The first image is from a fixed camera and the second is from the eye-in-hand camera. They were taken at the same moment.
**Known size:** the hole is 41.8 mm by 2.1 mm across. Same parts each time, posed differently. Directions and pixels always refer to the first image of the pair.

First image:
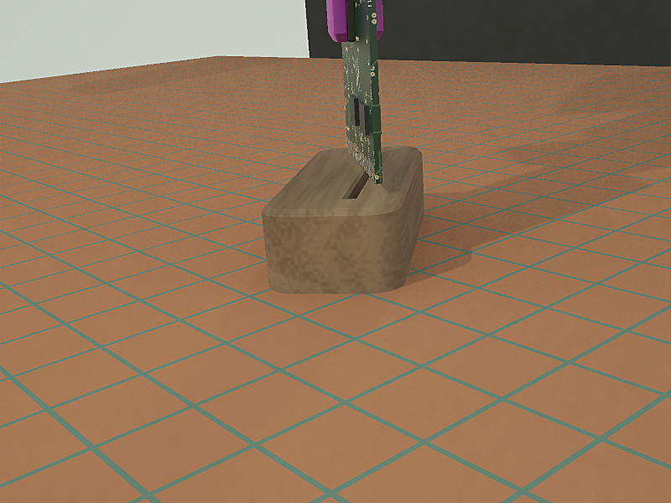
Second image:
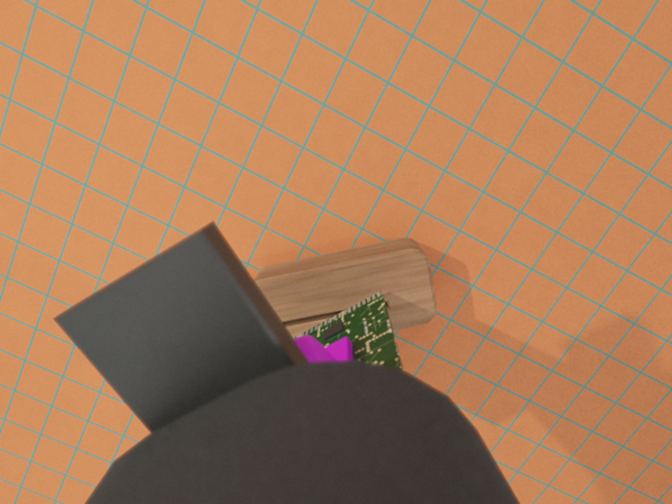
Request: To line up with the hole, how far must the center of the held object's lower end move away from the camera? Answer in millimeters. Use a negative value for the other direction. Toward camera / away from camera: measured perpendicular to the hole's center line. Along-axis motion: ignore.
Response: 0.0
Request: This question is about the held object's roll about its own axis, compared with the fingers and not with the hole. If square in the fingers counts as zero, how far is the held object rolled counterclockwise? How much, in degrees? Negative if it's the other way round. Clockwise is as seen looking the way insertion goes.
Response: 0
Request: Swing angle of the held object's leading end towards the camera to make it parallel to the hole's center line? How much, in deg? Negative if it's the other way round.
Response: 0
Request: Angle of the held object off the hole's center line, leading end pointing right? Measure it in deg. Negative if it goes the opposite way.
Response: -1
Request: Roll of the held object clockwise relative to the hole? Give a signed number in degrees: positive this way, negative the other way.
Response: -18
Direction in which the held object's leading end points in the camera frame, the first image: [0.05, 0.95, 0.30]

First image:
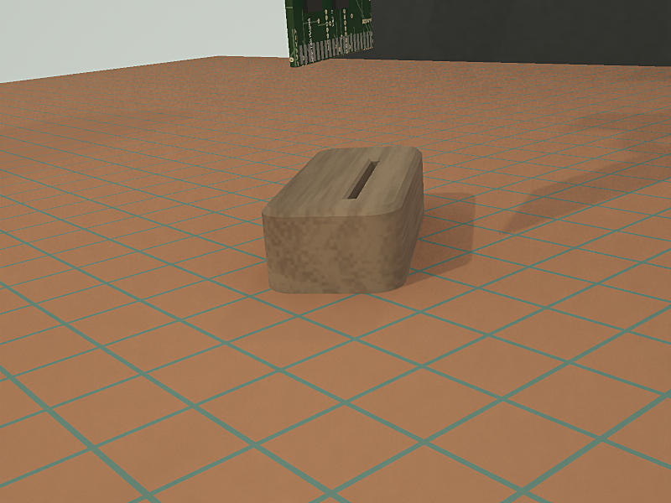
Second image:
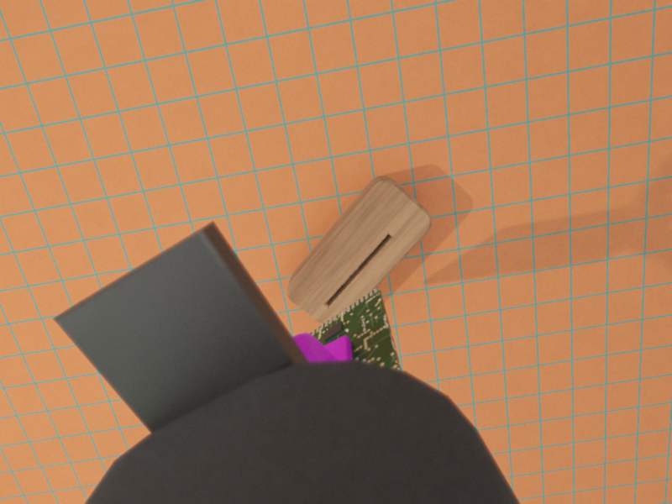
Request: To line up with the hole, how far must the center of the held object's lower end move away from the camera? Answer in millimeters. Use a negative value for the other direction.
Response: 12.6
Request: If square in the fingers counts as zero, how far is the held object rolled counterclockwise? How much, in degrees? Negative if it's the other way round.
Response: 6
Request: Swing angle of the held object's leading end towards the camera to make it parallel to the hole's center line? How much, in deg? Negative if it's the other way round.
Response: 0
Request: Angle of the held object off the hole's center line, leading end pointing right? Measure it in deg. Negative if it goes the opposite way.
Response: 0
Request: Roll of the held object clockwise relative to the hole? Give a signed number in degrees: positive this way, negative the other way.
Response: 13
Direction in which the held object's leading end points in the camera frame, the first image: [0.07, 0.95, 0.30]

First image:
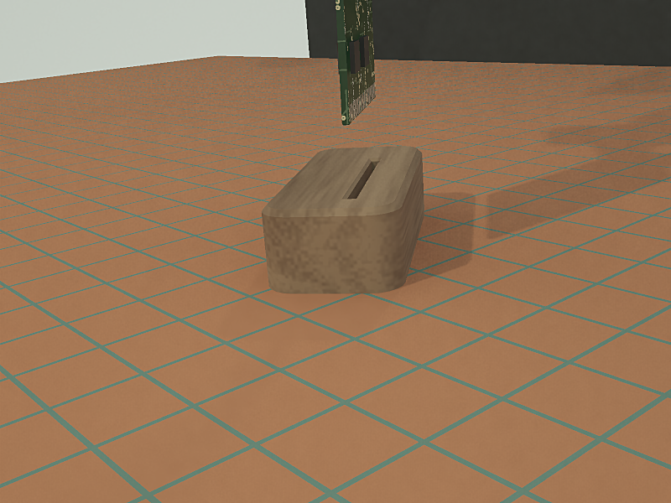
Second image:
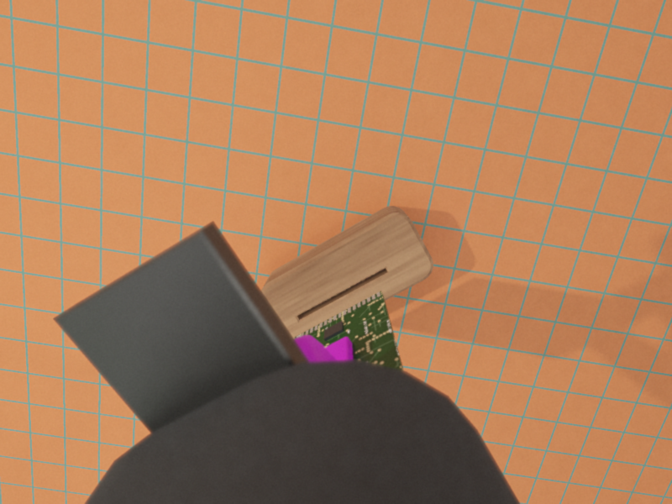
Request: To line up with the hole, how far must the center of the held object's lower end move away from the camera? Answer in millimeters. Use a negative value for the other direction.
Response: 4.2
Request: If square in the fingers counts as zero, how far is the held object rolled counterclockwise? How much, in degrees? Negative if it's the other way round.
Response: 0
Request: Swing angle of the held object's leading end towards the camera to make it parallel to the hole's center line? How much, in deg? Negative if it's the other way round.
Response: 0
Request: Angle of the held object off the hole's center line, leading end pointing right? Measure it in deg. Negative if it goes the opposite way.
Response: -1
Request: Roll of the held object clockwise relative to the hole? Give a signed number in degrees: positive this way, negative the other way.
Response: 0
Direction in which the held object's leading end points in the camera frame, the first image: [0.05, 0.95, 0.31]

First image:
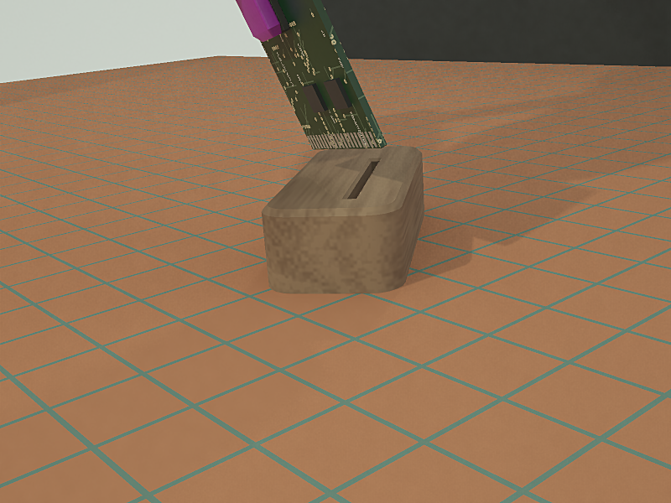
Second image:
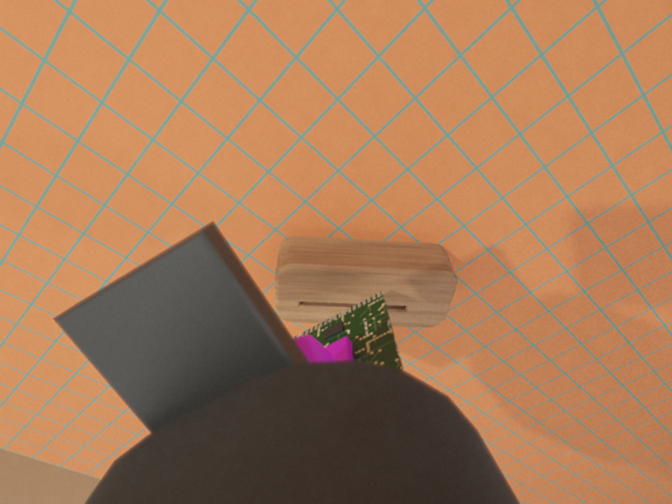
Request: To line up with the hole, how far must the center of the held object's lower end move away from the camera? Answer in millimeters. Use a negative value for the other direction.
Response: 7.8
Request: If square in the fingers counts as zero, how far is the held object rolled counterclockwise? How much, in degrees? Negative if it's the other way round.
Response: -1
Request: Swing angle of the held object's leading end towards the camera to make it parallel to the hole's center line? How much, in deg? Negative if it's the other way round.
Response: 0
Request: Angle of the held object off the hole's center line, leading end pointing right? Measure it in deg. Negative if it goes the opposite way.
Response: 21
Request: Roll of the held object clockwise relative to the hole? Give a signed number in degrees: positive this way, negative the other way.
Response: -34
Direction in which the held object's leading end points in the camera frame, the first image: [0.43, 0.86, 0.27]

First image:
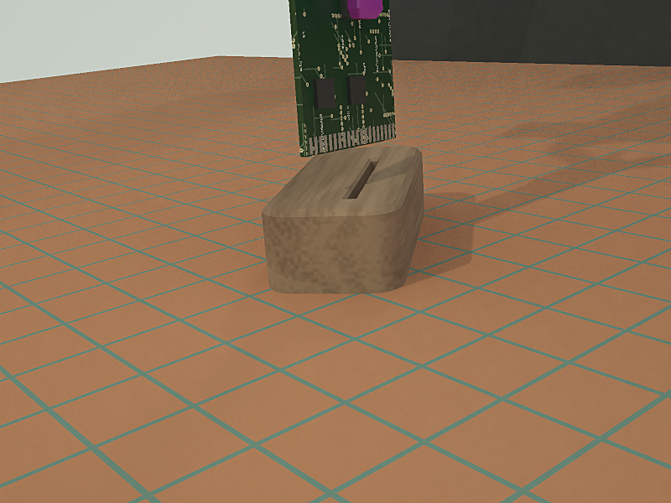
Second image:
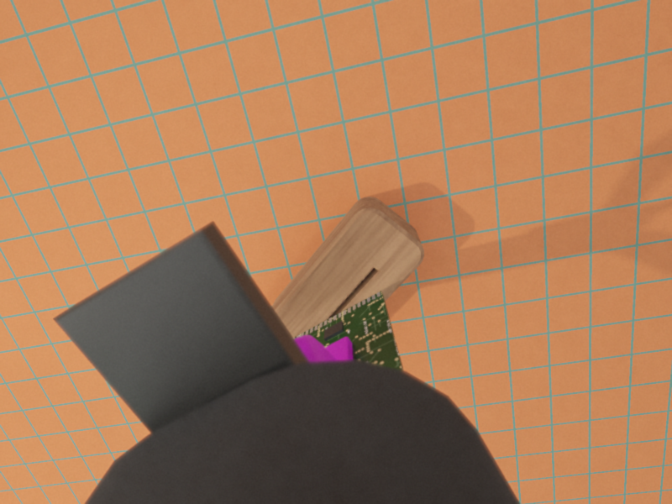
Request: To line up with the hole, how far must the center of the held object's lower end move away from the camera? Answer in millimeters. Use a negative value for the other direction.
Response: 1.5
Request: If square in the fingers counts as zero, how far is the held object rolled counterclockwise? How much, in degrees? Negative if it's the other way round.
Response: 0
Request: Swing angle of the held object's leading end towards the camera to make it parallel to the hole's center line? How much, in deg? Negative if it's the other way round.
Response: -6
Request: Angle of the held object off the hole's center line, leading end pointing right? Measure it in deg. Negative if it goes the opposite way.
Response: 0
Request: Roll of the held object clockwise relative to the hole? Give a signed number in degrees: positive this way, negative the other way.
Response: 22
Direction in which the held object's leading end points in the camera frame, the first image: [0.07, 0.98, 0.21]

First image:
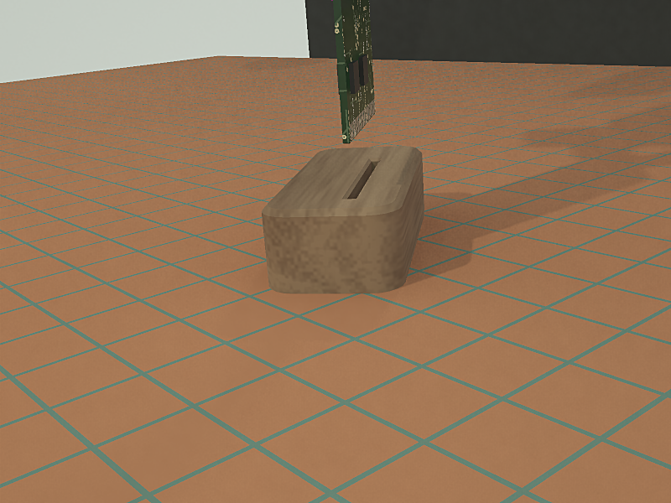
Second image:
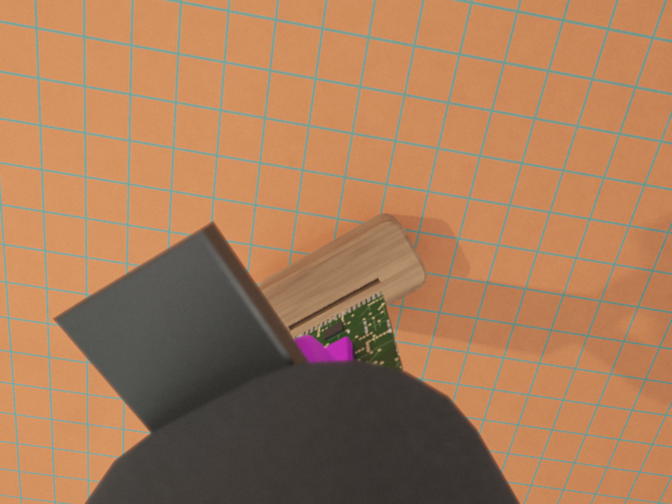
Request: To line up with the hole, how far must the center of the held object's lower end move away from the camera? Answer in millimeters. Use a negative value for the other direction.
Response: 0.0
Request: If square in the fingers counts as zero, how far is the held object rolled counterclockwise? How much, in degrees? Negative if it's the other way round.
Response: 0
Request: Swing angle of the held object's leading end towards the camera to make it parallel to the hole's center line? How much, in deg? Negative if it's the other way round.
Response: 0
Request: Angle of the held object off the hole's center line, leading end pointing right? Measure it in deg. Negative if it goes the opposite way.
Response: 0
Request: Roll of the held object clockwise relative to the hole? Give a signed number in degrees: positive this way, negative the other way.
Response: 0
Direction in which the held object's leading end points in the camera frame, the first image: [0.07, 0.95, 0.30]
